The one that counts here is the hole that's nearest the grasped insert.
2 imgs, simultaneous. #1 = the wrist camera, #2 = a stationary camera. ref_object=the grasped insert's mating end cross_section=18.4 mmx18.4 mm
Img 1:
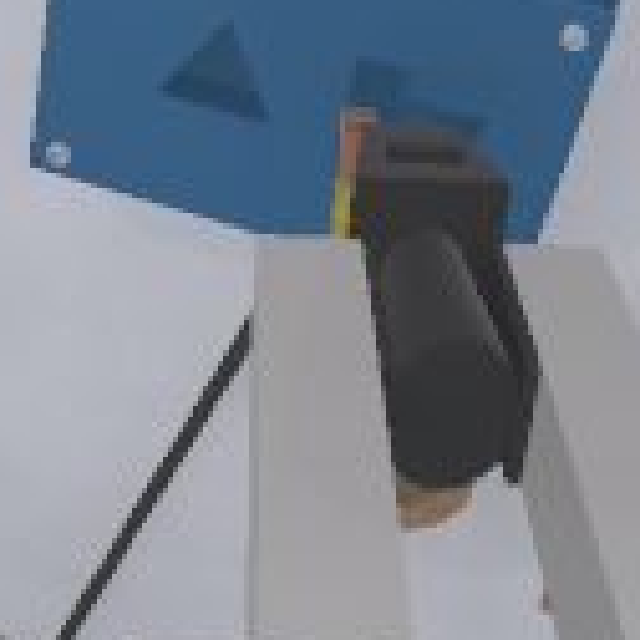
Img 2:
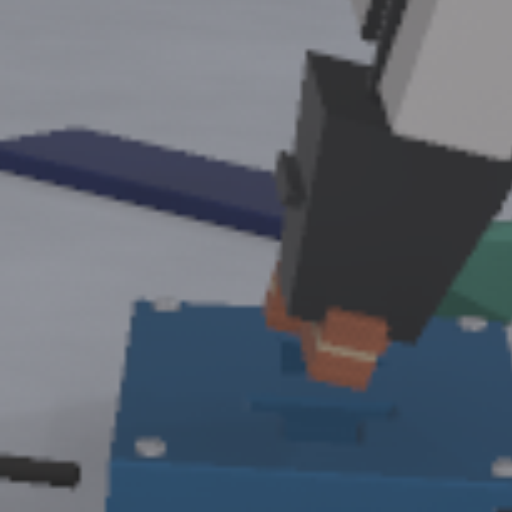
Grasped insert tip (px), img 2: [328, 354]
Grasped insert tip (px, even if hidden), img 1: [396, 162]
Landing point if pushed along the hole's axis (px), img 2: [323, 418]
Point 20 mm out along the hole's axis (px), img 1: [390, 204]
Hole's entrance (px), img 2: [321, 419]
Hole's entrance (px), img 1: [409, 133]
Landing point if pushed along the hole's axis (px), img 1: [404, 129]
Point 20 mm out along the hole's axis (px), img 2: [331, 282]
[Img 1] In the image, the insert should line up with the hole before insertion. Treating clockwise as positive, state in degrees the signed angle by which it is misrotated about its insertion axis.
-9°
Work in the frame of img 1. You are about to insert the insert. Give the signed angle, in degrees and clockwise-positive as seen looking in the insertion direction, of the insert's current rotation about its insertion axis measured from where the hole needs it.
-9°
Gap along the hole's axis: 9.4 mm
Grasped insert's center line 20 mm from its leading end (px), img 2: [372, 230]
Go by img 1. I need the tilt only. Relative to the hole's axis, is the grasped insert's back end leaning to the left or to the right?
Right
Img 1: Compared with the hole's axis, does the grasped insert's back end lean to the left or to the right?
Right
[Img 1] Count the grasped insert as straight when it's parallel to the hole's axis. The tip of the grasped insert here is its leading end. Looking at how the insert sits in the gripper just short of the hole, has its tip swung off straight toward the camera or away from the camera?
Its tip has swung 14° away from the camera.
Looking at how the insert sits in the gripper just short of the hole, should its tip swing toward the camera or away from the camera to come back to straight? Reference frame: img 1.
Its tip should swing 14° toward the camera.
